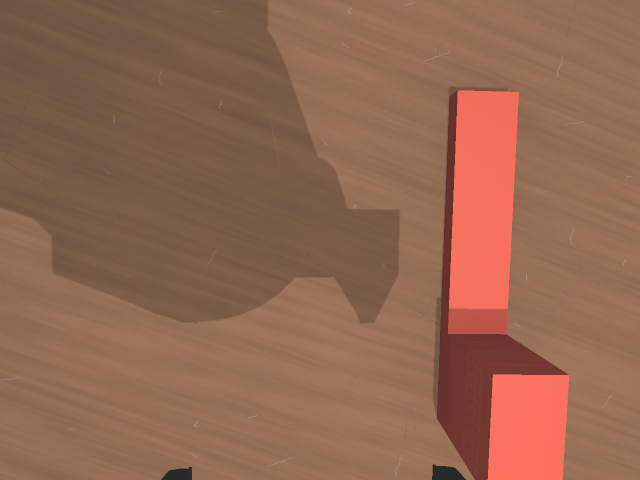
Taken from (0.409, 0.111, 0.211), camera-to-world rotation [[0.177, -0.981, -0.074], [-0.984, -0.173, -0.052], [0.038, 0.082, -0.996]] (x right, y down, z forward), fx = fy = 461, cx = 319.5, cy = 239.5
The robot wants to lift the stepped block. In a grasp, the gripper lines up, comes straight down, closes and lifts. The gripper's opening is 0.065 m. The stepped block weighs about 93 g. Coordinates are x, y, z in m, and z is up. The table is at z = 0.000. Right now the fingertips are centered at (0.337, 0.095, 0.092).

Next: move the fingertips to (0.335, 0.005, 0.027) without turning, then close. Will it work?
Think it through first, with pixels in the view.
Open fingertips: (444, 419) and (595, 418)
Their height above the table: 0.027 m
Way in: clear.
The fingers overlap it by 0.034 m from their tips.
Width at the pads: 0.026 m
Once gripped, the pads press on it about 5° from head-on.
Weight: about 93 g
Center of mass: (487, 339), 0.033 m horizontally from the middle of where it's gripped
The pads can hold that.
Answer: Yes

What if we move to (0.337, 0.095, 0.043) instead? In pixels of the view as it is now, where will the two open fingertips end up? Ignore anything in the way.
(223, 398) and (395, 397)

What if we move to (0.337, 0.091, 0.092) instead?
(207, 478) and (447, 475)
